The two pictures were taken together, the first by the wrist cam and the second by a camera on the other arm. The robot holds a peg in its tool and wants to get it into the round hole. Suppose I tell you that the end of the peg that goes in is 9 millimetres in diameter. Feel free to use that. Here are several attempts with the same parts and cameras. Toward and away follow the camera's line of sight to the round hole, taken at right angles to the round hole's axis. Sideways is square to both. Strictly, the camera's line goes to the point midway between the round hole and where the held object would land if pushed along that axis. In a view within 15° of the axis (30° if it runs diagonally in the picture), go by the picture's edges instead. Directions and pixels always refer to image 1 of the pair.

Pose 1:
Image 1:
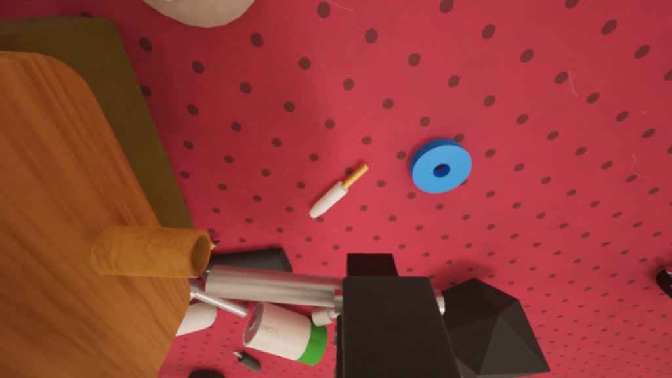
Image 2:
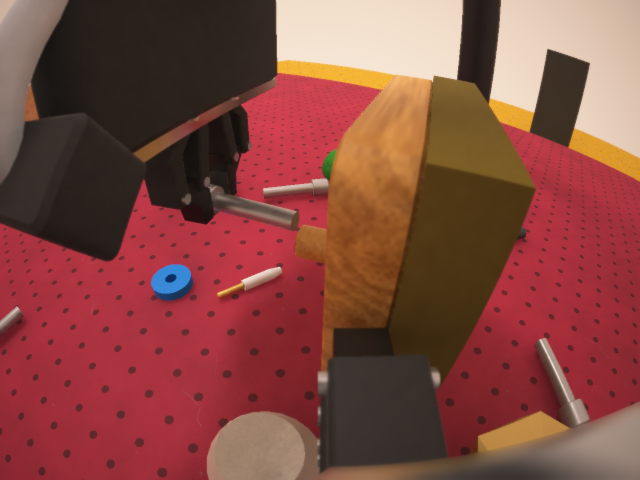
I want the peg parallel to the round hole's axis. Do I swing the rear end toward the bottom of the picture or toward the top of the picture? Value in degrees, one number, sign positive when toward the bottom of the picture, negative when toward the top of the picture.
-3

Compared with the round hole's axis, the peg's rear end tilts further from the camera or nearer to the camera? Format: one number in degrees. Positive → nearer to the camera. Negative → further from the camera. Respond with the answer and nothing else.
-3
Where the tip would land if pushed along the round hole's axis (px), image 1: (197, 279)
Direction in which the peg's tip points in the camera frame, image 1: [-0.99, -0.11, -0.06]

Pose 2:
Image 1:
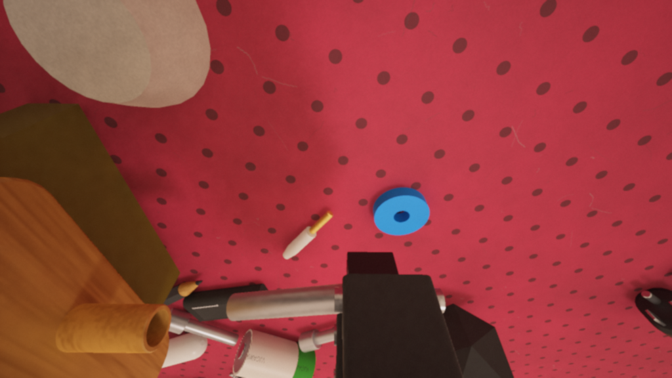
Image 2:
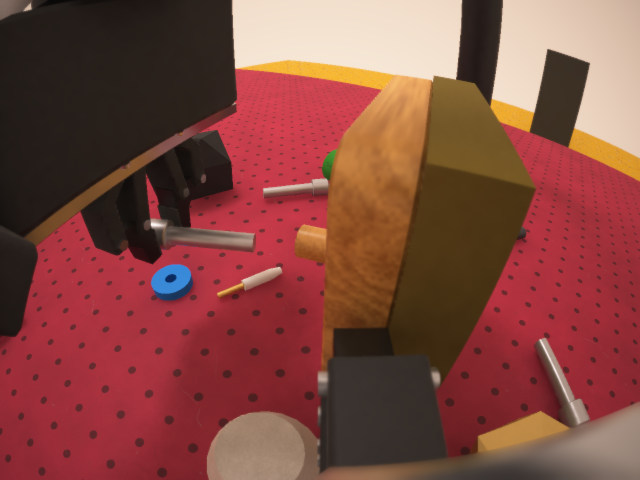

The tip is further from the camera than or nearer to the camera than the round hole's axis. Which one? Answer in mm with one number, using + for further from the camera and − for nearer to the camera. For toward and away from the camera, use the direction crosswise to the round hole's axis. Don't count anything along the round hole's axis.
3

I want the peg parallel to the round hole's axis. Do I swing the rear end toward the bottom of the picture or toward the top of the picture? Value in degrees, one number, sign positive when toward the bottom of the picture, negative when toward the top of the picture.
4

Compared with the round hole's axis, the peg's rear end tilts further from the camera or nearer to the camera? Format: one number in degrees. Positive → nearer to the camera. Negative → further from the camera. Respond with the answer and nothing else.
16
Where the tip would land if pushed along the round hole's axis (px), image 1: (169, 306)
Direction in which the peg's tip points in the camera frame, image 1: [-0.96, 0.17, 0.22]

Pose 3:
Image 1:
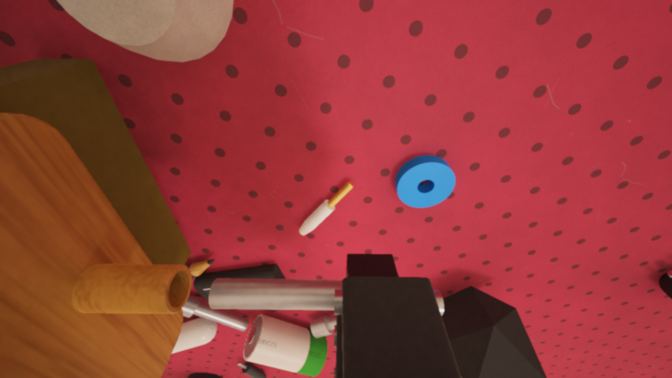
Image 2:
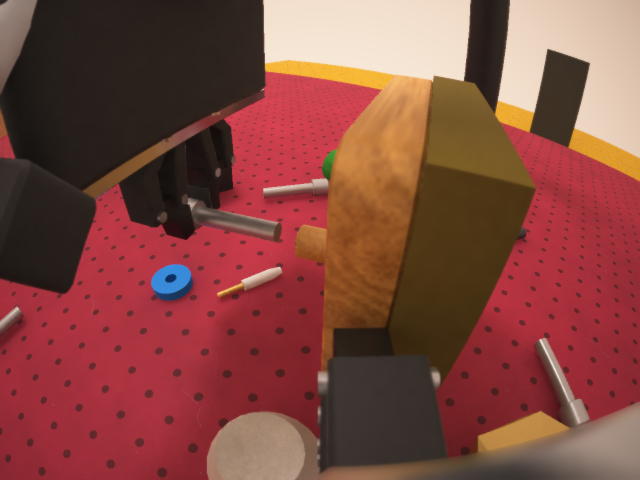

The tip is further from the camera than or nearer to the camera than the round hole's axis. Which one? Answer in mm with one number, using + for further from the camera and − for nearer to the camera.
1

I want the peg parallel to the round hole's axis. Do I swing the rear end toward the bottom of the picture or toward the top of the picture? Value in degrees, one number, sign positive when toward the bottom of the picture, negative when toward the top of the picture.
0

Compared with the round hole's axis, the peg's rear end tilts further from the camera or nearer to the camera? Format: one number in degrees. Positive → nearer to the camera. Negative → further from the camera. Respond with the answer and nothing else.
0
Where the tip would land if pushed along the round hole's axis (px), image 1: (179, 292)
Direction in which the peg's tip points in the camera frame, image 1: [-1.00, -0.01, 0.00]

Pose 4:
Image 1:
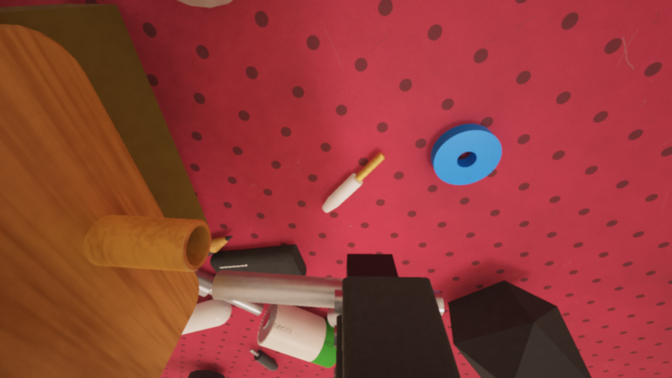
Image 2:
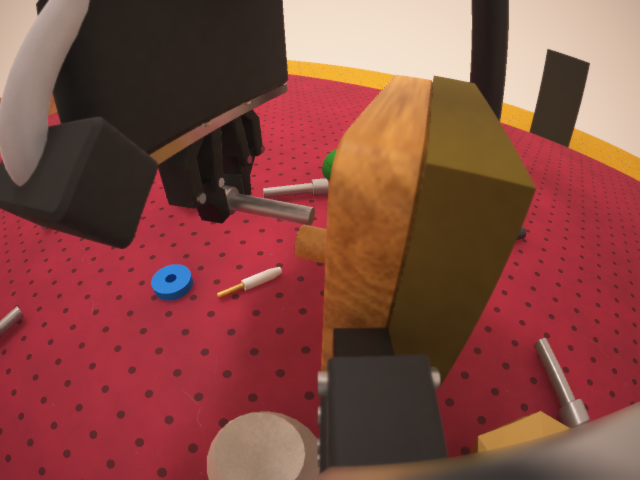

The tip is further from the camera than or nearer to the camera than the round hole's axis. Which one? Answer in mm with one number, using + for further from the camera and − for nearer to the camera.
15

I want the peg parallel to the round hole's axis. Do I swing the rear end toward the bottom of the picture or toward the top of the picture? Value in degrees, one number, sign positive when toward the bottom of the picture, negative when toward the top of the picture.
0

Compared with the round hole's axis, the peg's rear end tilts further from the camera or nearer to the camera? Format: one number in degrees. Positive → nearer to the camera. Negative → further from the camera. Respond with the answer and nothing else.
0
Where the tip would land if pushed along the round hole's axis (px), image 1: (215, 284)
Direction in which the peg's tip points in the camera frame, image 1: [-1.00, -0.05, 0.05]

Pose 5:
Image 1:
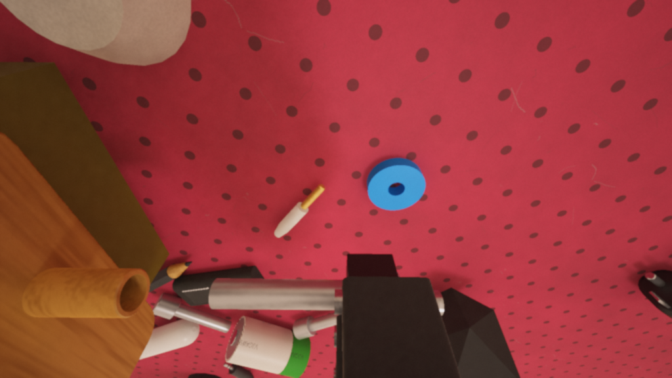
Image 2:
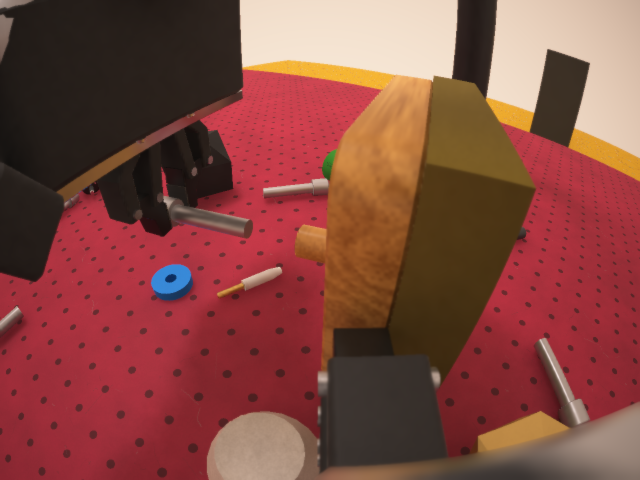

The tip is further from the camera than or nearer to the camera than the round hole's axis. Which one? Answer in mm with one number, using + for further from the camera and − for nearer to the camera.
0

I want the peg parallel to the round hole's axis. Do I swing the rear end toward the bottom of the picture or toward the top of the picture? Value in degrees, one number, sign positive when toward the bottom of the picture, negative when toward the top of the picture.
0

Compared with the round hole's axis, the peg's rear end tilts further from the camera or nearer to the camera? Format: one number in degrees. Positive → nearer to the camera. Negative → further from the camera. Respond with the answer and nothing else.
0
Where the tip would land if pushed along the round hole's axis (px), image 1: (134, 292)
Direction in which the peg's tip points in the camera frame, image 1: [-1.00, -0.01, 0.00]

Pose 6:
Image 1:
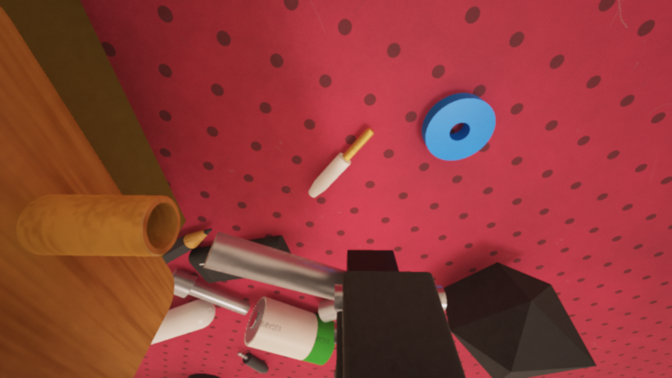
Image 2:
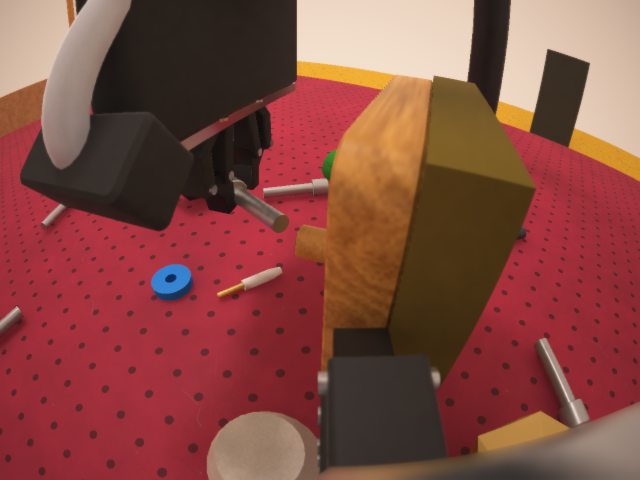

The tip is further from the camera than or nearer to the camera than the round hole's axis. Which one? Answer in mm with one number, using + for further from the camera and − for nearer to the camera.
2

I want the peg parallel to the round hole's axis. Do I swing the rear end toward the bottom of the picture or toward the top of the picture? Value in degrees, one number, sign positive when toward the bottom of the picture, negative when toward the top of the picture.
-17

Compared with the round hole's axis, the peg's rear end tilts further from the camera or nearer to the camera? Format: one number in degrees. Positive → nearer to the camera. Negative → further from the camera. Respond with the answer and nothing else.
-27
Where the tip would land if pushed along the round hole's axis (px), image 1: (165, 248)
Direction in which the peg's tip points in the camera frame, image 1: [-0.85, -0.37, -0.37]
